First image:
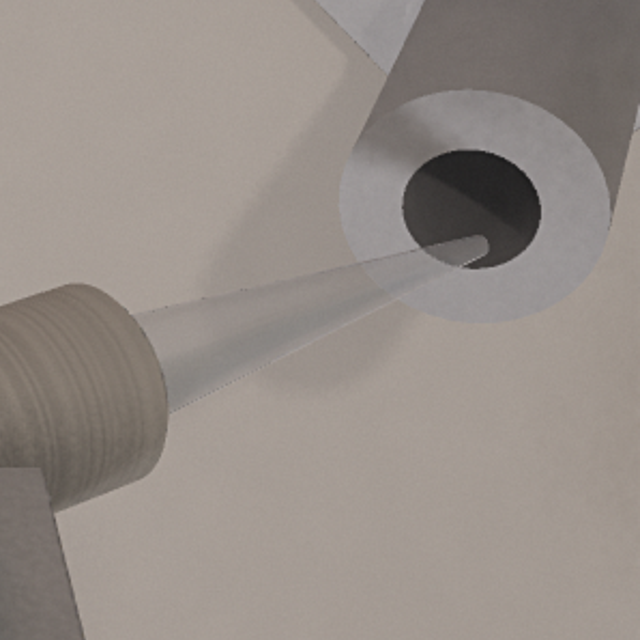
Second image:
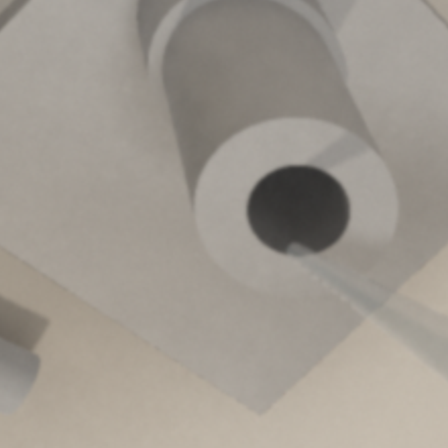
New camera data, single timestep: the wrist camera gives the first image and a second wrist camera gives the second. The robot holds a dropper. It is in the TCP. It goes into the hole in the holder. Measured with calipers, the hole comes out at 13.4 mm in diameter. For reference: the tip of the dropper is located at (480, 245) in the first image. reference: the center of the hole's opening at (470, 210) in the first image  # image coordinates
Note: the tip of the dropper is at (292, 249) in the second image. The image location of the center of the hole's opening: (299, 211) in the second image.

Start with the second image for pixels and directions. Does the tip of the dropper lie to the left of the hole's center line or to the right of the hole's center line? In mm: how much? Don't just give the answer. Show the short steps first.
Leading end at (292, 249), hole at (299, 211)
Gap along the axis ≈ 8.8 mm
Pushed straight in, it lands at (282, 218)
Its miss has a component of 18.7 px left
Scale that way ≈ 7.73 px/mm
Offset = 18.7 / 7.73 = 2.4 mm
Answer: 2.4 mm left

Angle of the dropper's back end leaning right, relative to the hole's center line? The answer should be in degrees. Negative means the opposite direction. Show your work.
Leading end at (292, 249)
20 mm back along its center line: (406, 321)
If it were straight, that would be at (319, 329)
The difference has a component of 85.9 px right
At about 8.48 px/mm, that's 85.9 / 8.48 = 10.1 mm
Its back end leans asin(10.1 / 20) = 30° that way, so its leading end points left
Answer: +30

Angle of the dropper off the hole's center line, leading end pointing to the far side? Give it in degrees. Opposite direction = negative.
-15

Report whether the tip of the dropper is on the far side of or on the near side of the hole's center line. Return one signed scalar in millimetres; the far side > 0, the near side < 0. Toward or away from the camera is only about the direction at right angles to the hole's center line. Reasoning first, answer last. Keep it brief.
The second image: leading end at (292, 249), hole at (299, 211)
The first image: leading end at (480, 245), hole at (470, 210)
Let g be the gap along the axis, d the offset away from the second image's camera, and s the offset to the right in the second image
s ≈ -2.4 mm
In the second image it looks 4.3 mm out along the axis: 0.46 g + 0.89 d + 0.01 s = 4.3
In the first image it looks 2.9 mm out along the axis: 0.47 g - 0.78 d + 0.41 s = 2.9
Solving: g = 8.8 mm, d = 0.3 mm
Answer: +0.3

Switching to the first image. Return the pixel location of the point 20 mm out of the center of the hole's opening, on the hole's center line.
(435, 308)

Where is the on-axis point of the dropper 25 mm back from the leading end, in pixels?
(288, 314)

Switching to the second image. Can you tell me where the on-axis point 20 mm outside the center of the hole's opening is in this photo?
(325, 284)

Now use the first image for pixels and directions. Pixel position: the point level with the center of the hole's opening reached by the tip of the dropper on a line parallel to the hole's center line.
(494, 203)

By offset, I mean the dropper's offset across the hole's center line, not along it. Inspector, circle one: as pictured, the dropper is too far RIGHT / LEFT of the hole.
Right

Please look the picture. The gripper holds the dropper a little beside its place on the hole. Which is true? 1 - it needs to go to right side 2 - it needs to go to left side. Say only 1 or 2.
2
